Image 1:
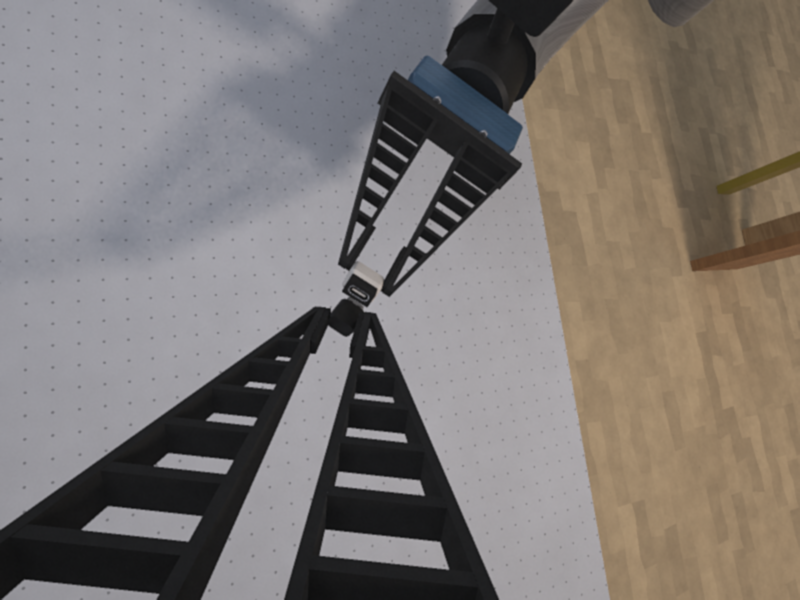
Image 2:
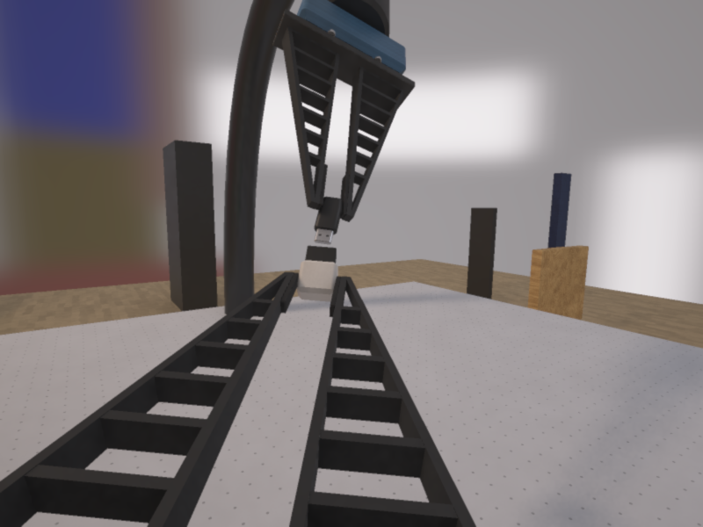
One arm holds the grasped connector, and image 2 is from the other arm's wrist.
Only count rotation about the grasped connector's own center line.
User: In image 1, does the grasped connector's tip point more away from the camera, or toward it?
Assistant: Away
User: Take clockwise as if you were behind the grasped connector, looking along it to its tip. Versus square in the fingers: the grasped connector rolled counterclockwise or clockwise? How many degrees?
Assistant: Clockwise, 28°
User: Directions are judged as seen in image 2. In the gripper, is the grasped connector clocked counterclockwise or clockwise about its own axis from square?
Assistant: Counterclockwise
